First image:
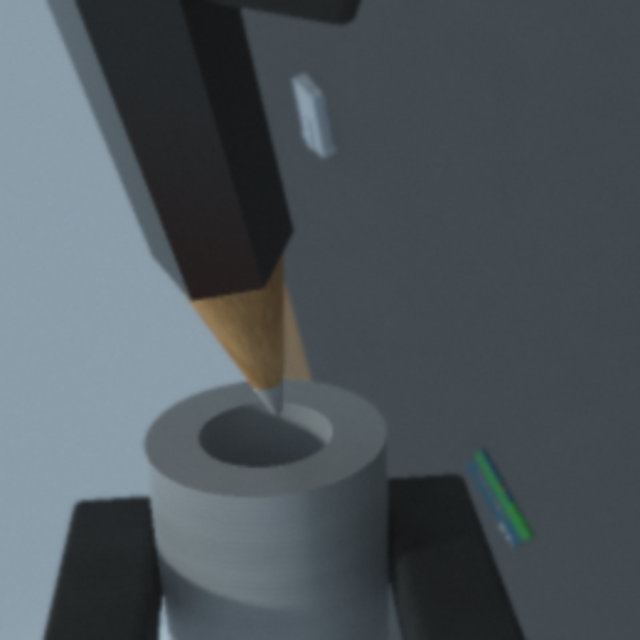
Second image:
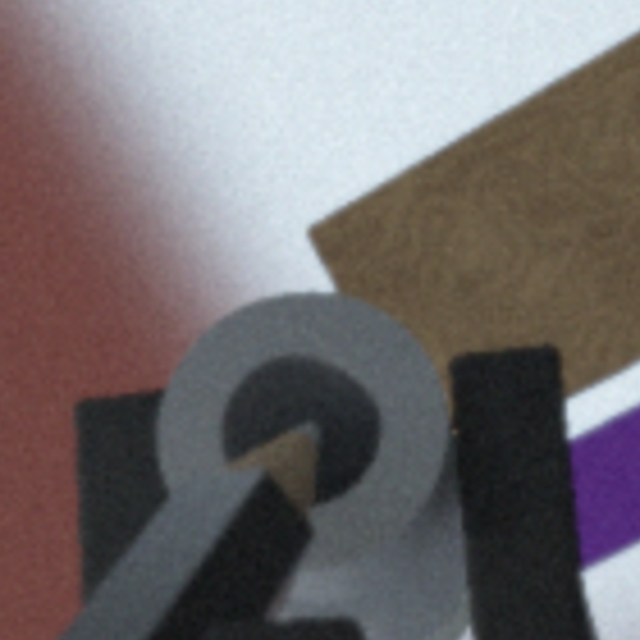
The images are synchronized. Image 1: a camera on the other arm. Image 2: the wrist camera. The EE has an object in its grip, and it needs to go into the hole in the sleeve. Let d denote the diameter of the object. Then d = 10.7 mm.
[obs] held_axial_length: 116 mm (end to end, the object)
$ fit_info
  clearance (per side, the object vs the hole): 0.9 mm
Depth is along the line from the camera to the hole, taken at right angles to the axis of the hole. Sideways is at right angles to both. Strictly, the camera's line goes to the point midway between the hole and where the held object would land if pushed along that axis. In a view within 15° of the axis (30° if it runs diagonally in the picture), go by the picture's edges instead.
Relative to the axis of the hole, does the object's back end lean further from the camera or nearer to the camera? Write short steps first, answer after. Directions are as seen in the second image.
Leading end at [312, 428]
30 mm back along its center line: [219, 565]
If it were straight, that would be at [254, 303]
The difference has a component of 199.2 px nearer to the camera
At about 14.96 px/mm, that's 199.2 / 14.96 = 13.3 mm
Its back end leans asin(13.3 / 30) = 26° that way, so its leading end points further from the camera
Final answer: Nearer
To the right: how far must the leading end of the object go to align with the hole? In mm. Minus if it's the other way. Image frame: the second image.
-0.9
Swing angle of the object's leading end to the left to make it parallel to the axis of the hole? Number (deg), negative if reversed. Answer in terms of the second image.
18
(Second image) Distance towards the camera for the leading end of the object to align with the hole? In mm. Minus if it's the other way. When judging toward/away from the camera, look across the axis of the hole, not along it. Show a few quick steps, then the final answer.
The second image: leading end at [312, 428], hole at [300, 430]
The first image: leading end at [276, 409], hole at [265, 433]
Let g be the gap along the axis, d the offset away from the second image's camera, and s the offset to the right in the second image
s ≈ 0.9 mm
In the second image it looks -0.3 mm out along the axis: 0.29 g + 0.96 d - 0.01 s = -0.3
In the first image it looks 2.1 mm out along the axis: 0.88 g + 0.45 d + 0.16 s = 2.1
Solving: g = 2.8 mm, d = -1.2 mm
Final answer: -1.2
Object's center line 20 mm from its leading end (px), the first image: [234, 280]
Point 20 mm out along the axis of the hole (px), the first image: [250, 225]
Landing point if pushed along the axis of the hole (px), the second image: [316, 438]
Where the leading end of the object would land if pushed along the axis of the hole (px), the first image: [278, 436]
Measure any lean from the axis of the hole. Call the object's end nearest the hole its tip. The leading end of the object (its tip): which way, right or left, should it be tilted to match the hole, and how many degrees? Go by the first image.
Left, 8°
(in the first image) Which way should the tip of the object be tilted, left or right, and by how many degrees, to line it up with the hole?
Left, 8 degrees
